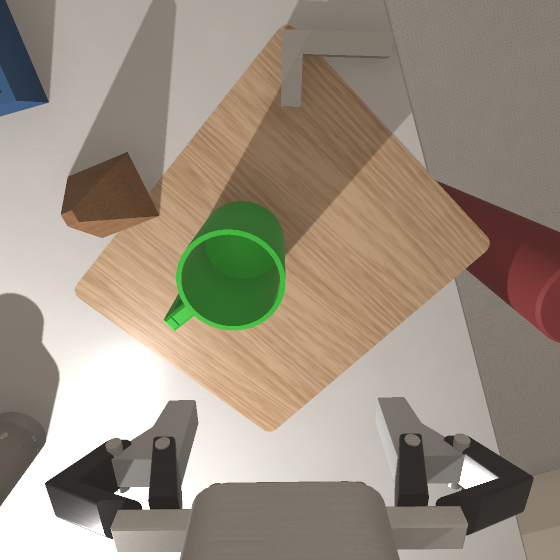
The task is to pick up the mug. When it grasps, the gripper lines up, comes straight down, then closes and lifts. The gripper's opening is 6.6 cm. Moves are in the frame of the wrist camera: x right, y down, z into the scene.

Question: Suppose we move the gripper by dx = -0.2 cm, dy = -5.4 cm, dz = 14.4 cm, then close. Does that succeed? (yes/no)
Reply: yes
